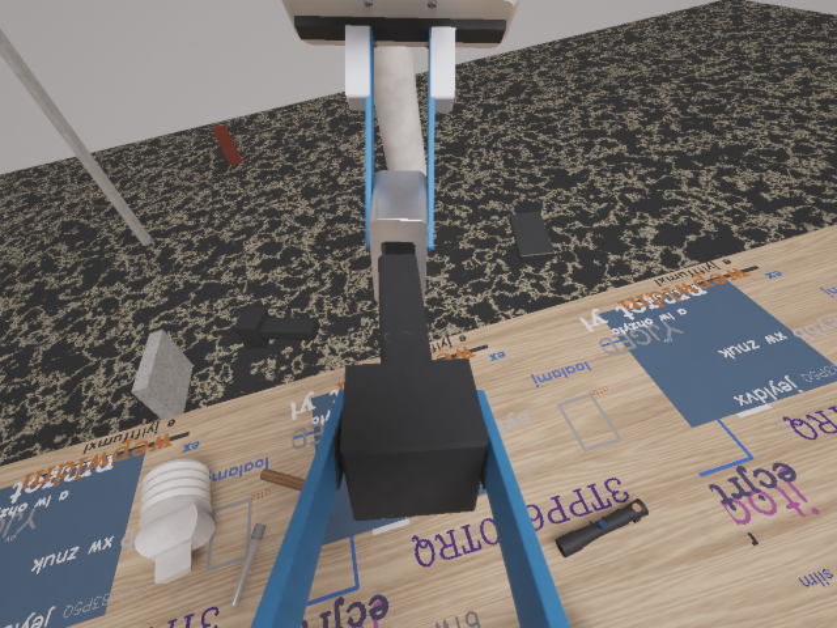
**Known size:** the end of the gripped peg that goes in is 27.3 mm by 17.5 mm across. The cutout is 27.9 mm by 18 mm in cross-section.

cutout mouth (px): (398, 262)
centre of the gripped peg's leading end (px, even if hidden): (397, 277)
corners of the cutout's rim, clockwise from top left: (380, 242), (415, 242), (414, 281), (383, 280)
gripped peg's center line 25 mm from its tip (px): (400, 311)
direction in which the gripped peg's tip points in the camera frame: [-0.09, -0.64, 0.76]
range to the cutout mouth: 23.2 cm
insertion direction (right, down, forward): [-0.01, -0.74, 0.67]
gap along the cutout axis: 31.0 mm
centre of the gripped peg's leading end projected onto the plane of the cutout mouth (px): (399, 237)
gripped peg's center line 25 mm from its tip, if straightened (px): (396, 317)
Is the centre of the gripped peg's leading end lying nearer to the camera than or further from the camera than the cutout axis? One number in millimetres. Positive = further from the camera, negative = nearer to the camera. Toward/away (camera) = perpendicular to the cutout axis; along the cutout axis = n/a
-17.4
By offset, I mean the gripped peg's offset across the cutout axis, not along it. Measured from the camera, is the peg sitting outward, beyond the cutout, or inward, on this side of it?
Inward
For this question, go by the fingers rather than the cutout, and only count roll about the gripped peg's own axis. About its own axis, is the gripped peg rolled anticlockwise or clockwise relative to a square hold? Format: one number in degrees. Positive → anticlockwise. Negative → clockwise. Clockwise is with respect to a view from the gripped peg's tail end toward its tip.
0
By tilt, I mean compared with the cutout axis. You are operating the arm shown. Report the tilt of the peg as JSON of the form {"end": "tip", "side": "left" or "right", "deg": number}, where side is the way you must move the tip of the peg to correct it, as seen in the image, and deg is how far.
{"end": "tip", "side": "right", "deg": 4}
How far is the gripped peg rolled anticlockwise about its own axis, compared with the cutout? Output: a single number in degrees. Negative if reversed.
0
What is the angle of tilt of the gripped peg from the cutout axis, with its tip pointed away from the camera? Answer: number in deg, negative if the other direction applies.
8
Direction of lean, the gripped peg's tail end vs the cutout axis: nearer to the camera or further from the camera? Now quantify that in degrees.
nearer, 8°
